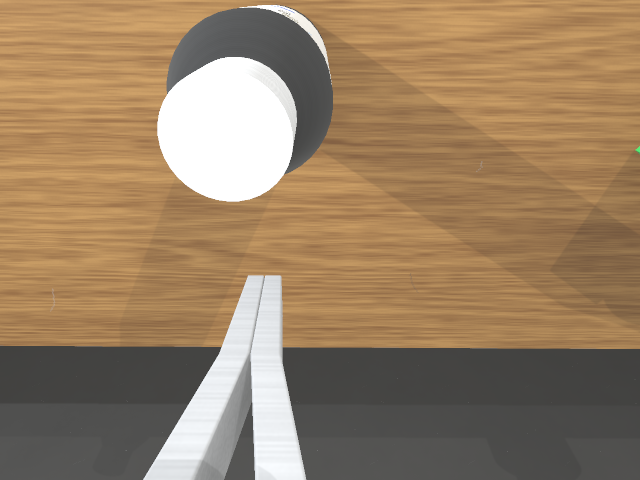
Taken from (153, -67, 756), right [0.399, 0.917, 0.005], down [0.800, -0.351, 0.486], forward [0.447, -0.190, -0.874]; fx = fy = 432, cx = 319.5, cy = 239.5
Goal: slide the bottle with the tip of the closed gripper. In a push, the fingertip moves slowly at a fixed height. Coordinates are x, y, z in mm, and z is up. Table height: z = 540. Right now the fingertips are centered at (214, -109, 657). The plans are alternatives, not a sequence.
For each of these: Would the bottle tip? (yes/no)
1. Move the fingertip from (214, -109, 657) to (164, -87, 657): yes
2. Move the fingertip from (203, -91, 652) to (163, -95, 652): yes
